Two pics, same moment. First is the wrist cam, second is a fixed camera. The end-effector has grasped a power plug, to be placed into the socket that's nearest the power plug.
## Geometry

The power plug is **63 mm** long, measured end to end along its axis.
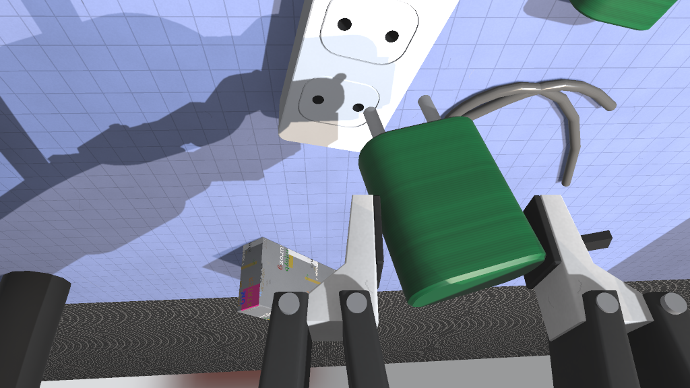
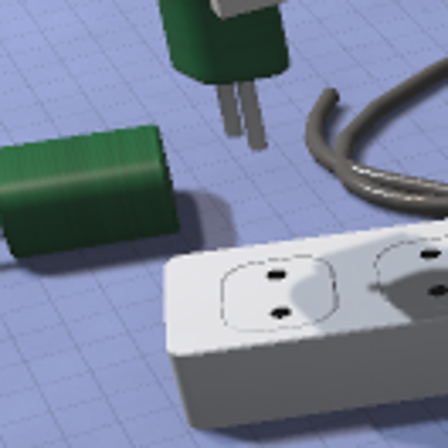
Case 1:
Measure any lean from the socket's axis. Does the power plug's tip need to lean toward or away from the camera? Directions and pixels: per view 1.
It needs to lean away from the camera.
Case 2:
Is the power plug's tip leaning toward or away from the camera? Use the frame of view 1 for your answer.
It's leaning toward the camera.
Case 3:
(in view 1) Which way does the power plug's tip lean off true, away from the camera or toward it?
Toward
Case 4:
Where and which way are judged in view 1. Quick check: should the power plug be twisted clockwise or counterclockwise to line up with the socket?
clockwise
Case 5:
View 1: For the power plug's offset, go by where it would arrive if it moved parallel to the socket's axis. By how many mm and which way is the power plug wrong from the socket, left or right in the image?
5.6 mm right
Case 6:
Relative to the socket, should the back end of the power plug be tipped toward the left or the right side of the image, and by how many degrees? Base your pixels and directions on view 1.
Toward the left side, 12 degrees
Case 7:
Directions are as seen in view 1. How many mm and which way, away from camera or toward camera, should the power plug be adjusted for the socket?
3.2 mm toward the camera.
